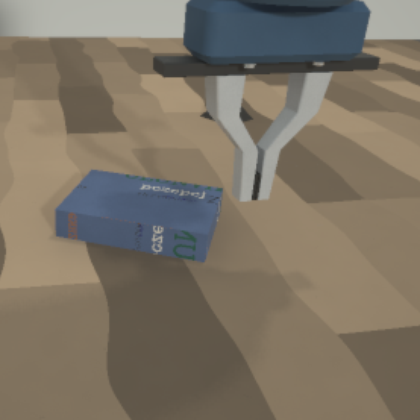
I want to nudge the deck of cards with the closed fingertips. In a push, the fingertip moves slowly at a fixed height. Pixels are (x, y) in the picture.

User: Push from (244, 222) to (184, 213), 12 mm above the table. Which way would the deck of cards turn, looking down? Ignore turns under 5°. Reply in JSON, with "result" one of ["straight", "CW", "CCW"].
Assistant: {"result": "straight"}
